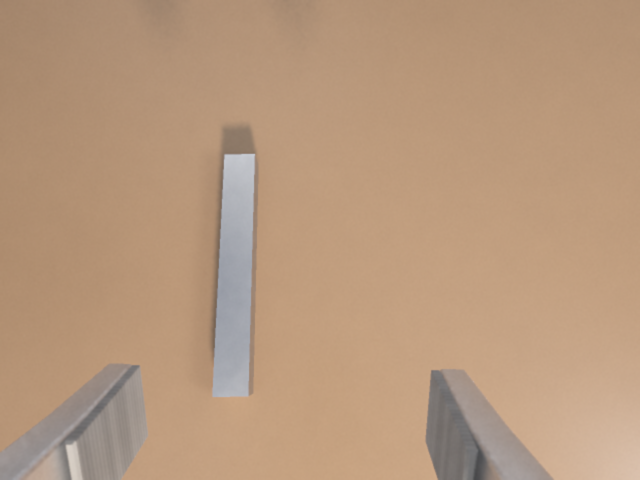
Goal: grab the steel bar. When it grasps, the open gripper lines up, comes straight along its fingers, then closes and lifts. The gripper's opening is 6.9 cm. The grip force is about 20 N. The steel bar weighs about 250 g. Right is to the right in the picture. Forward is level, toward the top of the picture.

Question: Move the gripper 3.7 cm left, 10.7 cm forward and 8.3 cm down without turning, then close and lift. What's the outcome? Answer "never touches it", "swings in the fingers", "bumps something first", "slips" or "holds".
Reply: never touches it
